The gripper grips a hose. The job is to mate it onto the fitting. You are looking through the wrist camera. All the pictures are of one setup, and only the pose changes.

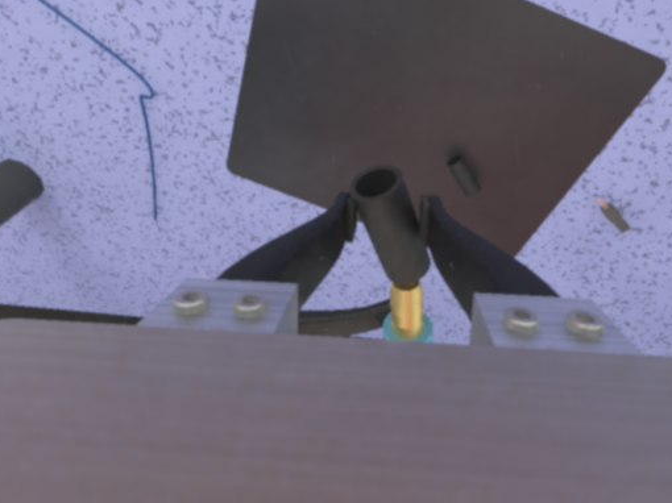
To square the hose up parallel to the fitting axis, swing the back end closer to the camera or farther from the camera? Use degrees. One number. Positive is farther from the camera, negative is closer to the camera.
3
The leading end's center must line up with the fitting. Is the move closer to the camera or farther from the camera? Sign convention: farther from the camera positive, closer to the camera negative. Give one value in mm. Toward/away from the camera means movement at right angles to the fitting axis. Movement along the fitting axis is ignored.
-1.9
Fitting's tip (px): (406,280)
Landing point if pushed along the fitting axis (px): (407,276)
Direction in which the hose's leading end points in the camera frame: [0.30, 0.75, 0.59]

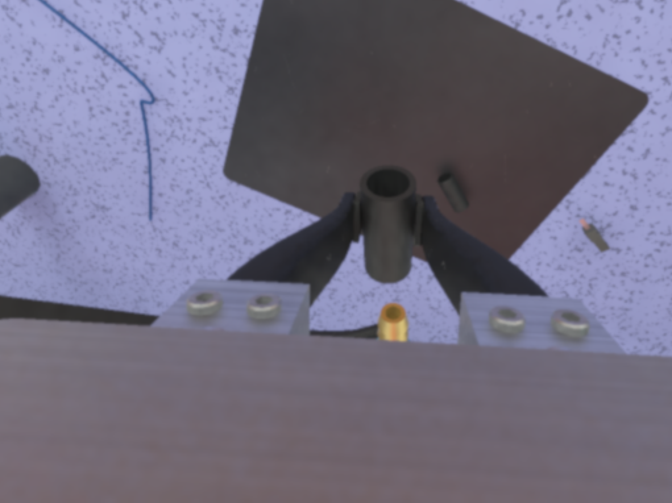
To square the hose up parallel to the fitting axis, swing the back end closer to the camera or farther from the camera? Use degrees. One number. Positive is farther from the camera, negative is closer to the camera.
5
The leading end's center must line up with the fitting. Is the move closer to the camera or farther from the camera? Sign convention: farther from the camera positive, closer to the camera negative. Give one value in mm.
-0.9
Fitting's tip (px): (393,312)
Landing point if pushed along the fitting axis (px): (388,311)
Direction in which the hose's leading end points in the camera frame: [0.03, 0.75, 0.66]

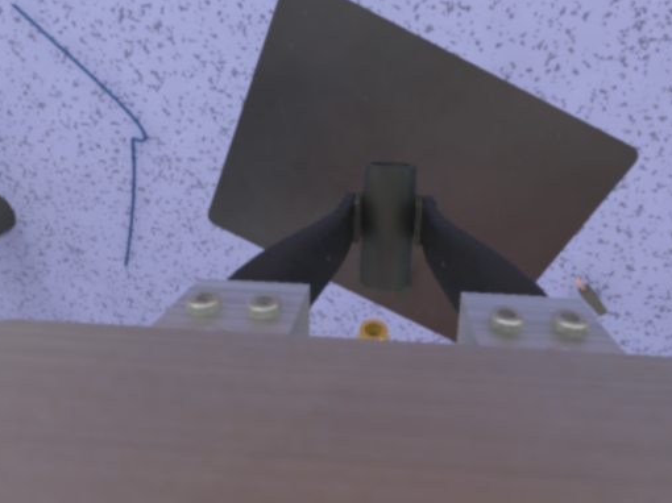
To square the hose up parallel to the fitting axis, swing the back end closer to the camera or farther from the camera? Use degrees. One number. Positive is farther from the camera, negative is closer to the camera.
-16
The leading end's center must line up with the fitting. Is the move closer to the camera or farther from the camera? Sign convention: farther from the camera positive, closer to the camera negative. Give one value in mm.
-1.3
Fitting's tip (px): (373,329)
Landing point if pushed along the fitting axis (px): (382,327)
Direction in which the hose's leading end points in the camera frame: [-0.04, 0.98, 0.17]

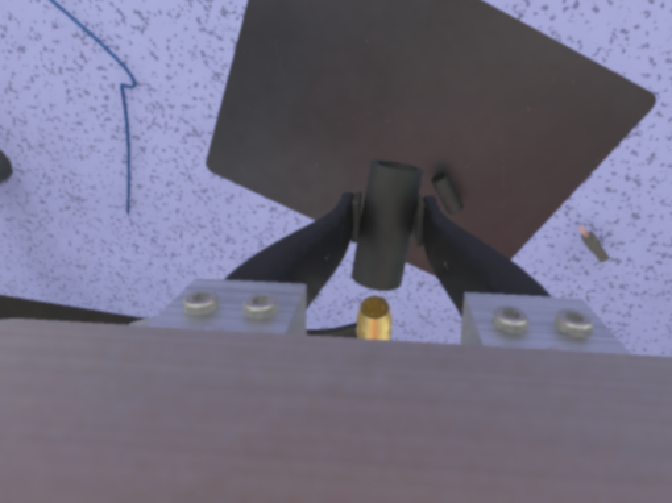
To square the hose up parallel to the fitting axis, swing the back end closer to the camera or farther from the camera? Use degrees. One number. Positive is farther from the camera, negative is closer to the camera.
-23
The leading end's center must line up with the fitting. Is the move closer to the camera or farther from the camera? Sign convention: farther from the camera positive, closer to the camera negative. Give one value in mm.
-3.8
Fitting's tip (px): (374,307)
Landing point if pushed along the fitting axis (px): (375,298)
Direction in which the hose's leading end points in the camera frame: [-0.17, 0.96, 0.21]

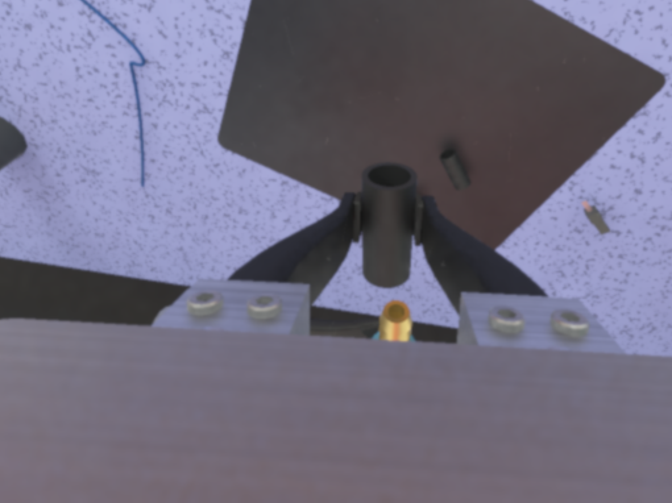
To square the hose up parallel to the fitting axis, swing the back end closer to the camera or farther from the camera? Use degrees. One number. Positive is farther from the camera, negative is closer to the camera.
-9
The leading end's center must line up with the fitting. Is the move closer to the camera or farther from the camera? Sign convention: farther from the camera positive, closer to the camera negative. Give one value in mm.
-3.2
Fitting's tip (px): (396,311)
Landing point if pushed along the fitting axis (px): (384,303)
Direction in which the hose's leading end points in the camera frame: [0.00, 0.85, 0.53]

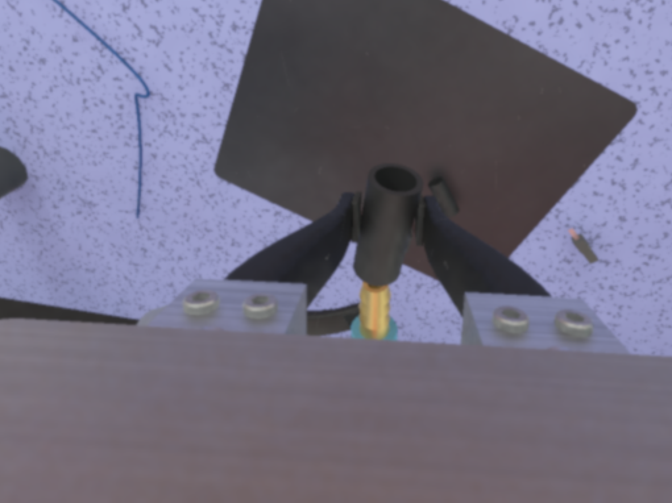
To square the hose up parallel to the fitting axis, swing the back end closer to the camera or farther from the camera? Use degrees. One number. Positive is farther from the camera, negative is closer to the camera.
2
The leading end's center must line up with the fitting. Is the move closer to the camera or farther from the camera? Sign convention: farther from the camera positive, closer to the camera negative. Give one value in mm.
7.0
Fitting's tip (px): (375,283)
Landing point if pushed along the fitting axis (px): (375,296)
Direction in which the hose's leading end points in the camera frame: [-0.14, 0.80, 0.58]

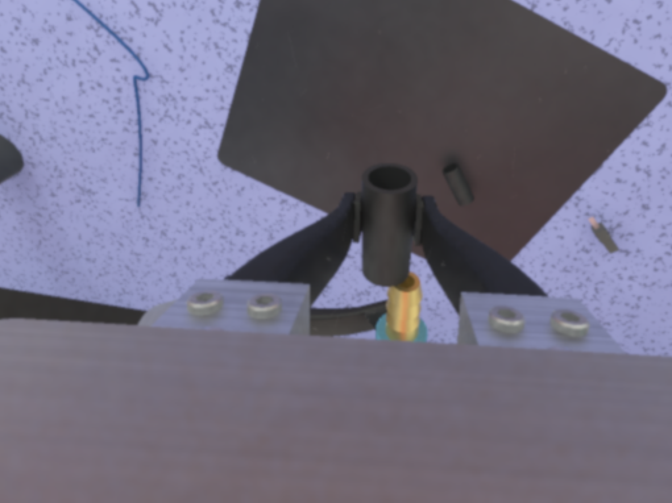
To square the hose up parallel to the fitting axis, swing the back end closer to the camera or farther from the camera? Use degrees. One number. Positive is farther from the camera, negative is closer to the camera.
0
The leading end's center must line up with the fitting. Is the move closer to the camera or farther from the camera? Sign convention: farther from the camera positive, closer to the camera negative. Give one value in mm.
-4.5
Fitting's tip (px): (405,281)
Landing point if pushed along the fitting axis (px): (385,270)
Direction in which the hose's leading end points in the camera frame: [-0.01, 0.82, 0.57]

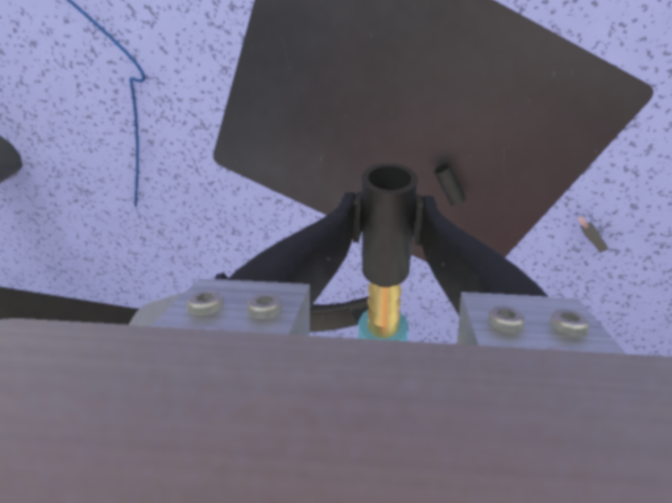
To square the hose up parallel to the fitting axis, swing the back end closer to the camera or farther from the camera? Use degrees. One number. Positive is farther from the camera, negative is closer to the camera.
0
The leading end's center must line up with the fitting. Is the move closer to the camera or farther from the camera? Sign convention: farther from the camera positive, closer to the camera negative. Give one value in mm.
0.0
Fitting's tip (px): (385,277)
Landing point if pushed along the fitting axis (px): (385,277)
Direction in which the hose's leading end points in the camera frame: [-0.01, 0.82, 0.57]
